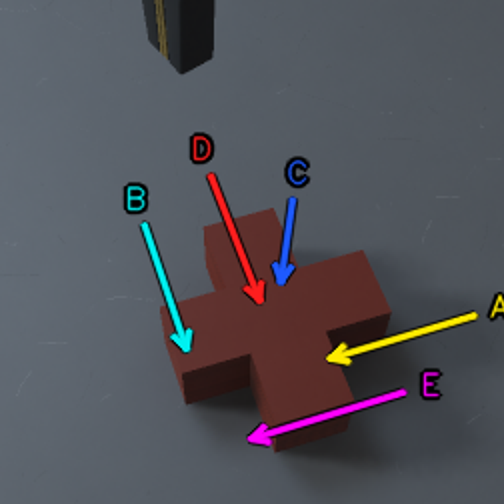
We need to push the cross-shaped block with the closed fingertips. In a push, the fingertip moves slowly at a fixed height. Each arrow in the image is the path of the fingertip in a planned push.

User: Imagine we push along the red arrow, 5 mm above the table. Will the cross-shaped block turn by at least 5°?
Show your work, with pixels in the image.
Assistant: The push goes from (211, 176) to (259, 300).
In the image, it goes mostly down.
The center of mass is at (274, 327). Projected to the push's height, it's at (273, 338).
The push's line passes through the center of mass.
Pushing down, through the center of mass, slides it with almost no turn.
Answer: No
